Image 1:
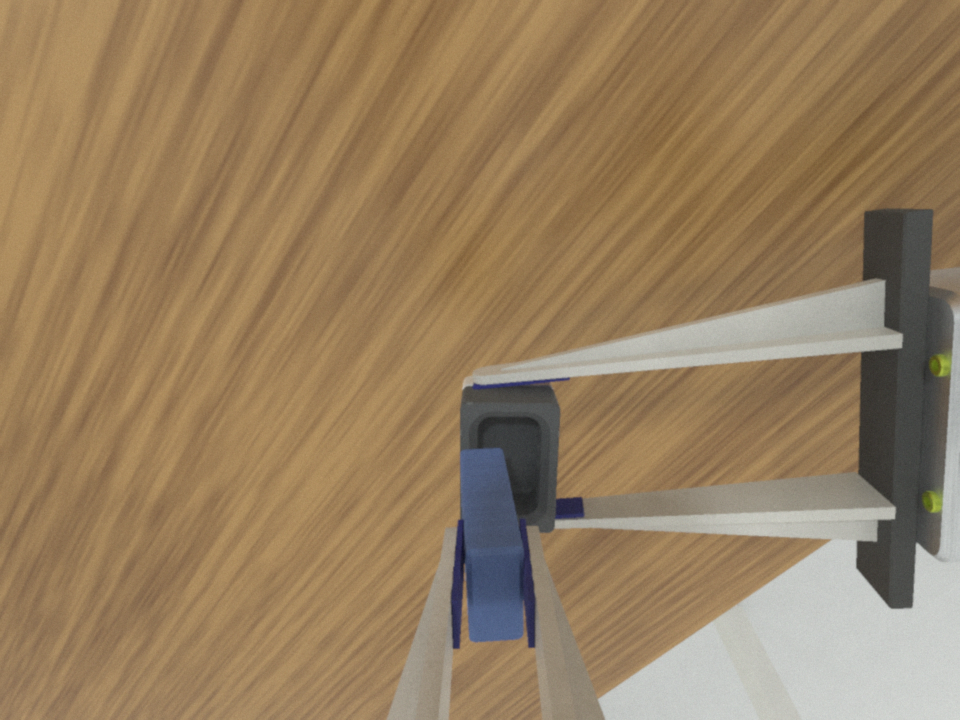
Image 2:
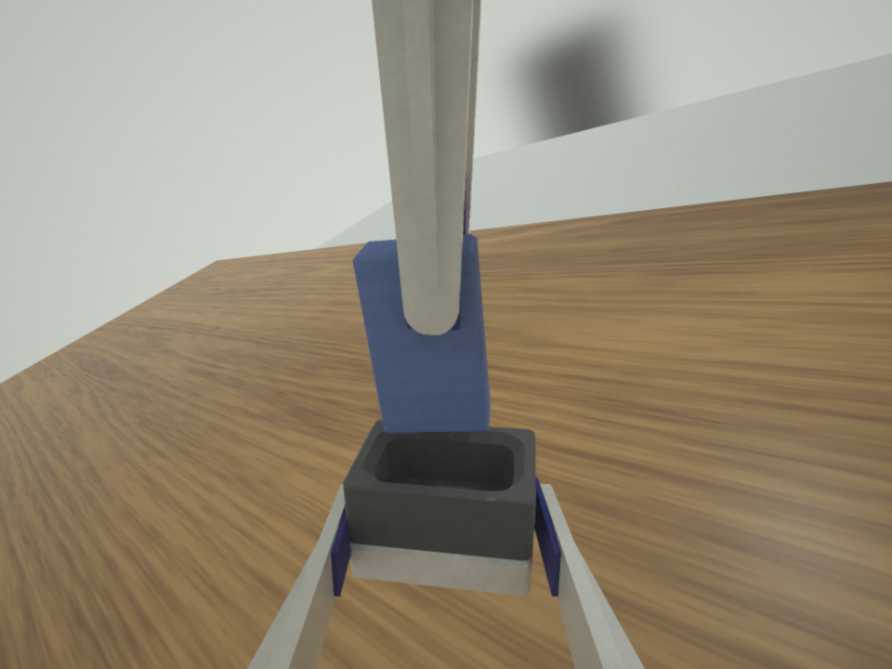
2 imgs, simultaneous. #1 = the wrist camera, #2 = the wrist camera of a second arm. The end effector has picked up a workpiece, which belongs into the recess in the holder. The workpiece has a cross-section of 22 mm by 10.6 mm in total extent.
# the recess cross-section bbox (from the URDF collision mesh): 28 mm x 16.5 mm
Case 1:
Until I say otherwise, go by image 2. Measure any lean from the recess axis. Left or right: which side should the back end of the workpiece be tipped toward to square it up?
Right
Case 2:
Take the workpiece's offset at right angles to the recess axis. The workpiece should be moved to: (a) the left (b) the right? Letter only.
b
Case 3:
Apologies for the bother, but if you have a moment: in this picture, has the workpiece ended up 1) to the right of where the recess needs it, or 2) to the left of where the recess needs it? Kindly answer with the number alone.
2
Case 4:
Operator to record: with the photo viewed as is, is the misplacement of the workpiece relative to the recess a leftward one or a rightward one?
Leftward
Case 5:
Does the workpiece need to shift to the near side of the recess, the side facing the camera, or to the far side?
near
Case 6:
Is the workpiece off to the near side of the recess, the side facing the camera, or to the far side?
far
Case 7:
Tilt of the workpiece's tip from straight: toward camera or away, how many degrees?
Away, 3°
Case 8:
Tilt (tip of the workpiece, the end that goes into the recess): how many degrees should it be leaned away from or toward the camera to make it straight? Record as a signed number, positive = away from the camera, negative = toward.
-3°
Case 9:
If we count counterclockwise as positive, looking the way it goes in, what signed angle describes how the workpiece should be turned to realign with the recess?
-2°
